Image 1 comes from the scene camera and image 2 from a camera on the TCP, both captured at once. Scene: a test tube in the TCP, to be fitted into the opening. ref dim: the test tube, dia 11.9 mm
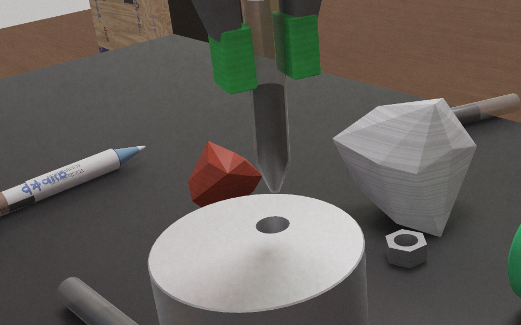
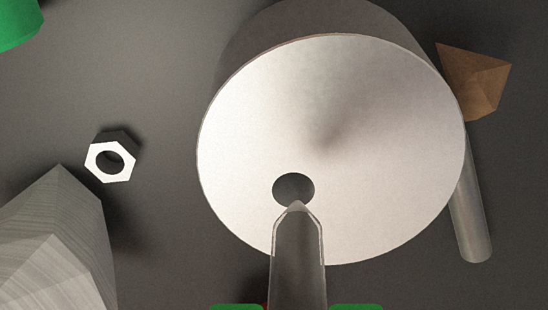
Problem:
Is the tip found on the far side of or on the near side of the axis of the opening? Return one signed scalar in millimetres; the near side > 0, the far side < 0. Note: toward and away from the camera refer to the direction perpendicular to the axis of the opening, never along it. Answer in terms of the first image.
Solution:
6.9

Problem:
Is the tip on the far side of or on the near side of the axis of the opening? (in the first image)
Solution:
near side

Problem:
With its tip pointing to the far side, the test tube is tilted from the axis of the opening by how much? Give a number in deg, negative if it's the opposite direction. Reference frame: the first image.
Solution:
-1

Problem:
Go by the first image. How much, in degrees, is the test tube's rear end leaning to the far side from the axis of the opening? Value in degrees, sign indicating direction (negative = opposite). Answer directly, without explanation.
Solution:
1
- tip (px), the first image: (275, 191)
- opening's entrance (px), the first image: (272, 224)
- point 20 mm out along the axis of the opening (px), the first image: (267, 175)
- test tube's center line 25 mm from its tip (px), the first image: (270, 123)
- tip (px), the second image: (297, 204)
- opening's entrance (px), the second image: (293, 190)
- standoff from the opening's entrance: 17.1 mm
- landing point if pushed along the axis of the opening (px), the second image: (295, 169)
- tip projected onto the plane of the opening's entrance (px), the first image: (279, 233)
